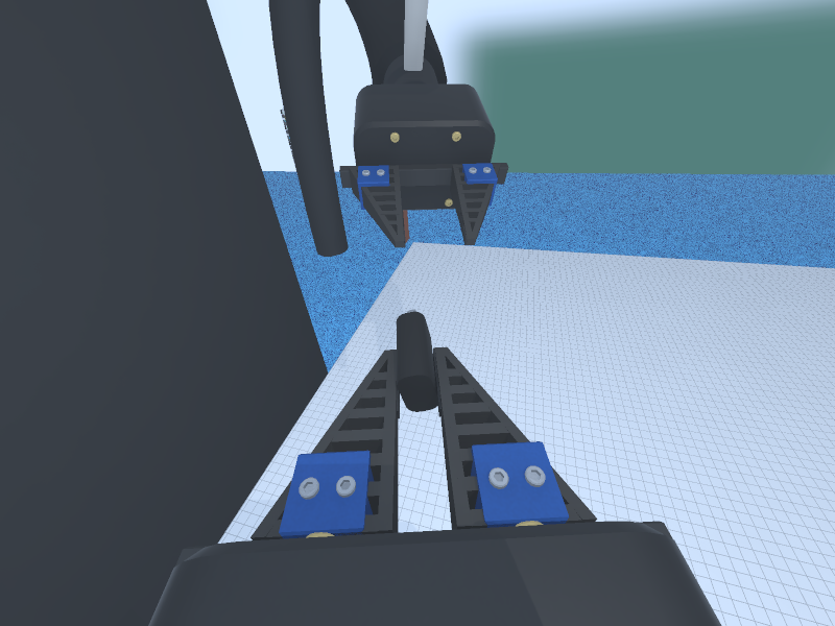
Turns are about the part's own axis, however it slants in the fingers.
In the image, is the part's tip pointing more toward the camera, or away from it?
Away
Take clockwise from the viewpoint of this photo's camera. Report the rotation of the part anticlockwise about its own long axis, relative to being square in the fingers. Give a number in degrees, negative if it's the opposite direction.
12
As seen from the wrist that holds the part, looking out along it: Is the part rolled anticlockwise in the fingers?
Yes
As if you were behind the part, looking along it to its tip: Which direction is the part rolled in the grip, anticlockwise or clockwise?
Anticlockwise
